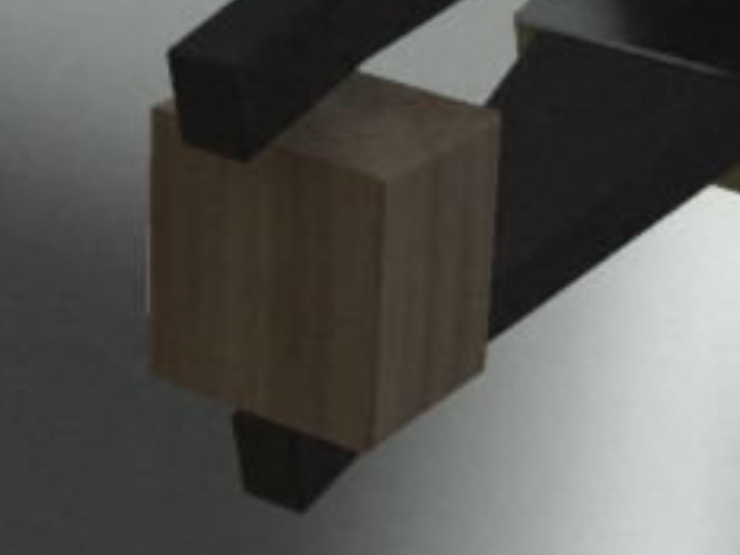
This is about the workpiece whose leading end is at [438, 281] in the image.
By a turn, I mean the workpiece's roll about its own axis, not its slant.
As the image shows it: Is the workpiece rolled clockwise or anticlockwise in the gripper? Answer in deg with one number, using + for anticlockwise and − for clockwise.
-14.2
